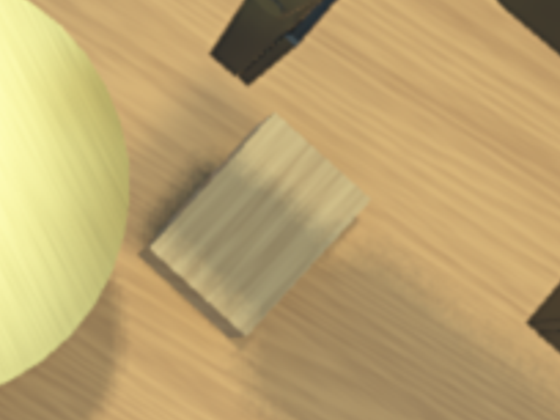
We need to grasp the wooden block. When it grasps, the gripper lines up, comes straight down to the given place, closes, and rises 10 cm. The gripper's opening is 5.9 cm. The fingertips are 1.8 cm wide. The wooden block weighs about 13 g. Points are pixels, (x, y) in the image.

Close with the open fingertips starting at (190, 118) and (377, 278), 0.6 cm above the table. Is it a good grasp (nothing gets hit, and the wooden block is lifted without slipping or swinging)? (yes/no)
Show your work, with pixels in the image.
Way in: clear.
The fingers overlap it by 1.0 cm from their tips.
Width at the pads: 3.0 cm
Once gripped, the pads press on it head-on.
Weight: about 13 g
Center of mass: (251, 227), 1.1 cm horizontally from the middle of where it's gripped
The pads can hold that.
Answer: yes
